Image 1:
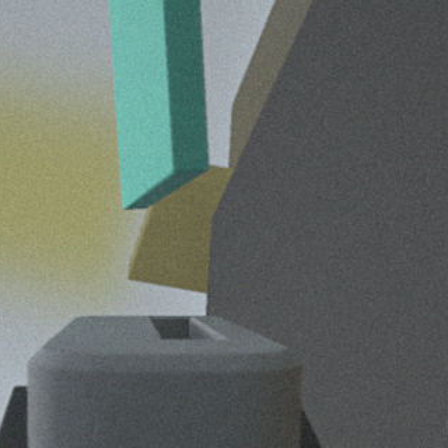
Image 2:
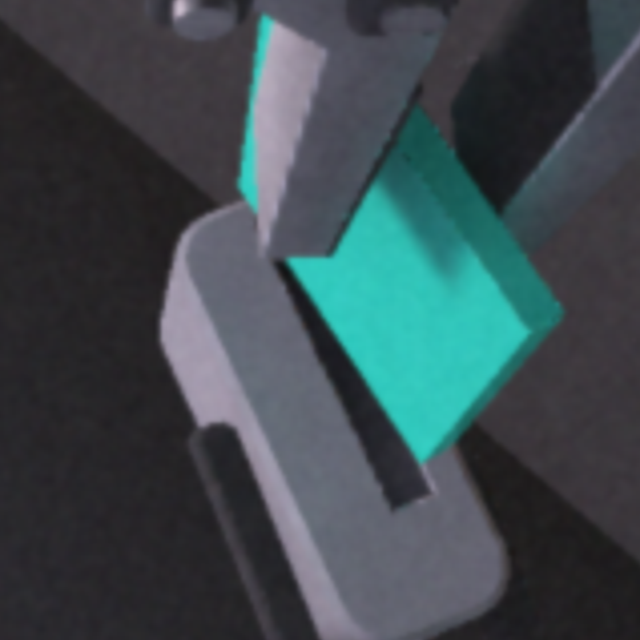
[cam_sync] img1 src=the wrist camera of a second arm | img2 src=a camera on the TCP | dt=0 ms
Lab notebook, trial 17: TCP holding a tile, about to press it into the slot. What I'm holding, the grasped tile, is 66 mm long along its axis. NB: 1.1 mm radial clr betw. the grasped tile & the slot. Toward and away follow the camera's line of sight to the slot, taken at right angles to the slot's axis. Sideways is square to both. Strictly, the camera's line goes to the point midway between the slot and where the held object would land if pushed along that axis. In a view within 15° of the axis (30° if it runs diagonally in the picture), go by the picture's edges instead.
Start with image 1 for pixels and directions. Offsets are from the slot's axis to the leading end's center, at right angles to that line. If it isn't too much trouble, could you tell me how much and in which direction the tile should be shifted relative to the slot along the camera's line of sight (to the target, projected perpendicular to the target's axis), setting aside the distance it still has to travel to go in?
1.2 mm toward the camera
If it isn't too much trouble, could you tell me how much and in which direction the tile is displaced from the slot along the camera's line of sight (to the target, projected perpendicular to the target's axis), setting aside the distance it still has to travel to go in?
1.2 mm away from the camera
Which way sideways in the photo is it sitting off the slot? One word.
left
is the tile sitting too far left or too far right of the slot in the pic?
too far left
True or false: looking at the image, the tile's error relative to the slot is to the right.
False
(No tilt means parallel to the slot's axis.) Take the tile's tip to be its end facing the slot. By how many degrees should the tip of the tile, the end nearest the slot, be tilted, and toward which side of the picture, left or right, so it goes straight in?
3.9° to the left
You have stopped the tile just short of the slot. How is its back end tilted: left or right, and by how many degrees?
Left, 3.9°
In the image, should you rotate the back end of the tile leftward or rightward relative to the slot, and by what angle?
Rightward, 3.9°
